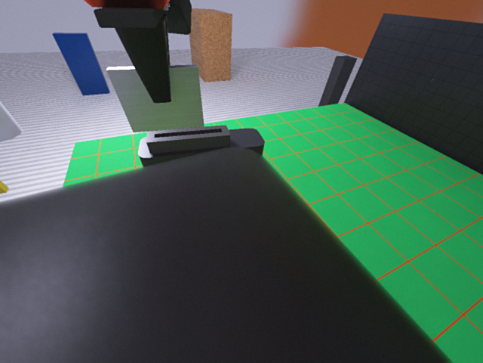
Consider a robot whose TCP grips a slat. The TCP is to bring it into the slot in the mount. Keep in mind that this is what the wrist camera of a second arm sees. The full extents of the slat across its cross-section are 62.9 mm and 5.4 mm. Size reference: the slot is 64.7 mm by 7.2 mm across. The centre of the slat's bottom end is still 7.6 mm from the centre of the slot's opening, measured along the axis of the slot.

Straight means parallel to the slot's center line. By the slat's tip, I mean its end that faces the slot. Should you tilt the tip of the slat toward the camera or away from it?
toward
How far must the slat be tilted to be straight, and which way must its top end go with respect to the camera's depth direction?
3 degrees, top end away from the camera
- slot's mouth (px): (189, 132)
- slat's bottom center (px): (169, 128)
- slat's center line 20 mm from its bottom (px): (164, 107)
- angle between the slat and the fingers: 3 degrees
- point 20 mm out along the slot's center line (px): (186, 113)
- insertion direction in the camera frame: [-0.06, 0.71, 0.70]
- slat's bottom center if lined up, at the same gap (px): (188, 125)
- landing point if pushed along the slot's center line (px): (171, 135)
